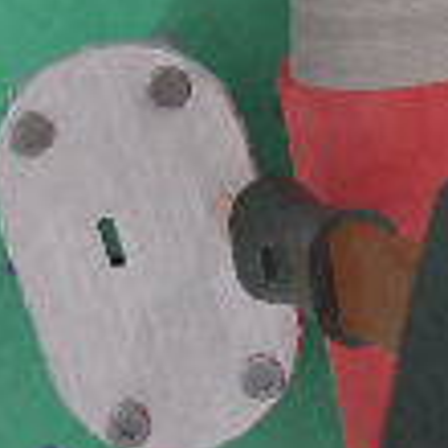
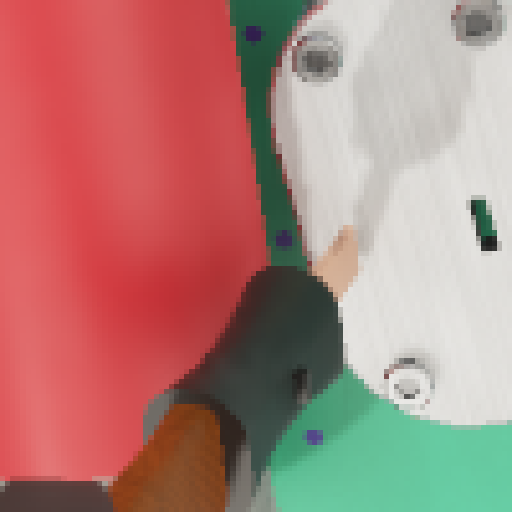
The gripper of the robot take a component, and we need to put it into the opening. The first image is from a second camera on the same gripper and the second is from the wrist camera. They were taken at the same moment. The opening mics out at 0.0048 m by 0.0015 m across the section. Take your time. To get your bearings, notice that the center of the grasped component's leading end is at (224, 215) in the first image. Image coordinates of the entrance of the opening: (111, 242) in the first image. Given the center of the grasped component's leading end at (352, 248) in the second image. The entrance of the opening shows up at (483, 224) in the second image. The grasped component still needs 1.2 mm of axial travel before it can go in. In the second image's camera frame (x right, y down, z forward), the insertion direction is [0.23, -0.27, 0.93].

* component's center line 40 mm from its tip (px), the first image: (389, 291)
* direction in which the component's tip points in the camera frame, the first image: [-0.39, 0.04, 0.92]
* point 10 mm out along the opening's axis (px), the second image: (480, 268)
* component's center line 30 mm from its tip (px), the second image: (217, 431)
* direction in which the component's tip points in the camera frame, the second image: [0.45, -0.37, 0.81]
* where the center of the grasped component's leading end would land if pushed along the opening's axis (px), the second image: (353, 243)
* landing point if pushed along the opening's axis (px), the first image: (223, 211)

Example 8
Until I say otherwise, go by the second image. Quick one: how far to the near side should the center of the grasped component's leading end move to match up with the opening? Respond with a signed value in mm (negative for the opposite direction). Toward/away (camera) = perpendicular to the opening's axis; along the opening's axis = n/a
3.3

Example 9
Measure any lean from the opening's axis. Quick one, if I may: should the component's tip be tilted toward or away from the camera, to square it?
Away

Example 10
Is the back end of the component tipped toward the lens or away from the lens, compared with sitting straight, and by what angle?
Away from the lens, 8°

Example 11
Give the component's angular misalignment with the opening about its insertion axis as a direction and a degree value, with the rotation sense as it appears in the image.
clockwise 11 deg

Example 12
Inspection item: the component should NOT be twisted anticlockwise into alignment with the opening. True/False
False

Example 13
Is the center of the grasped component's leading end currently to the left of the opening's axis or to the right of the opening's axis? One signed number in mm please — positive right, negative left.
-10.1

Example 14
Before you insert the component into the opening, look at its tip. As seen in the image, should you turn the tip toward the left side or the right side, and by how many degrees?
The left side, 14 degrees

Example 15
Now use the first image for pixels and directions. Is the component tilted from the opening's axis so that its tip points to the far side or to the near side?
far side
